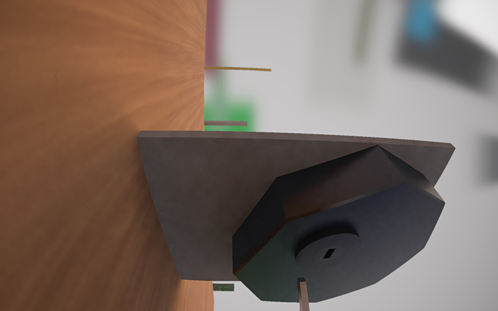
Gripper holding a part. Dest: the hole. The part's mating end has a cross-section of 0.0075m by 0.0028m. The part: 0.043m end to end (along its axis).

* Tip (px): (300, 278)
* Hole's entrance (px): (329, 253)
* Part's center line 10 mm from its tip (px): (302, 298)
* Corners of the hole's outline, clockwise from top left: (328, 249), (335, 248), (329, 257), (322, 258)
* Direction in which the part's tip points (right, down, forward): [0.00, -0.65, 0.76]
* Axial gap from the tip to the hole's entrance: 5 mm
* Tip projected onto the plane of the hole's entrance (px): (298, 269)
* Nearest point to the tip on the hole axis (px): (331, 262)
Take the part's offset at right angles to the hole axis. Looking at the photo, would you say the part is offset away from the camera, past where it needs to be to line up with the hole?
Yes
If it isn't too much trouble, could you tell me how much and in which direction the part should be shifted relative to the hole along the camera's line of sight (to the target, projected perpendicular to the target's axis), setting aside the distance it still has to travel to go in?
8 mm toward the camera
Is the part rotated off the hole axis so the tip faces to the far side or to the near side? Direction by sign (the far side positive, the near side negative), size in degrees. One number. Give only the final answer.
-3
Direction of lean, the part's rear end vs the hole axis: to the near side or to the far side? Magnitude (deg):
3 degrees to the far side
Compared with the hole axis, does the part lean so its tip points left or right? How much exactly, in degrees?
4 degrees right
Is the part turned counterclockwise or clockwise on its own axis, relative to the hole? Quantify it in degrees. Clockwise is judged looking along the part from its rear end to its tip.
Can't tell exactly from this view: probably between 2 degrees clockwise and 27 degrees counterclockwise. I'd look again from closer, or from another side.
